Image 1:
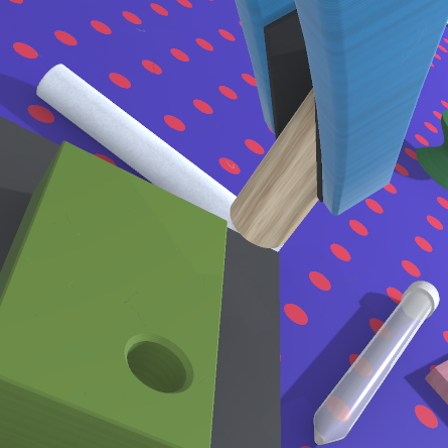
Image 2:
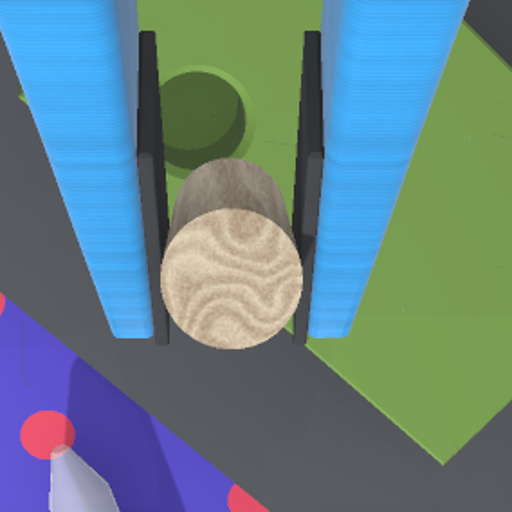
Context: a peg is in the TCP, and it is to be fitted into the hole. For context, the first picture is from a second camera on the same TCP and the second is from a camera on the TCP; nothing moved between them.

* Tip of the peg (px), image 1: [259, 221]
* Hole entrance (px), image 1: [159, 362]
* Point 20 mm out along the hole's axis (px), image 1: [209, 293]
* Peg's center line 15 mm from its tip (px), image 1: [299, 167]
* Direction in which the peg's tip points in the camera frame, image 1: [-0.50, 0.65, 0.58]
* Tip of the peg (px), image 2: [229, 213]
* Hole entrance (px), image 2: [196, 123]
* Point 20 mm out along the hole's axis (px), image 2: [212, 168]
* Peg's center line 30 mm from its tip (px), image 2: [230, 261]
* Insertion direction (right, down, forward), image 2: [-0.12, -0.37, 0.92]
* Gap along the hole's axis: 38.8 mm
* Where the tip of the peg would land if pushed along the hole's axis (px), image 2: [196, 119]
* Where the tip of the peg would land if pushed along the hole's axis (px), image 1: [157, 363]

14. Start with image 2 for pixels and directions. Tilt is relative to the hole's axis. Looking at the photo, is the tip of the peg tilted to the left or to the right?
To the right.

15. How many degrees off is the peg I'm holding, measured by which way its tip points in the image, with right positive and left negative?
2°

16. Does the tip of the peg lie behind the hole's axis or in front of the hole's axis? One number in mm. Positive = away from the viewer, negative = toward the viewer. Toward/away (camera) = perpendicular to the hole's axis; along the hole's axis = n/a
-0.5

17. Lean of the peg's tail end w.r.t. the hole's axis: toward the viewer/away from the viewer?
Toward
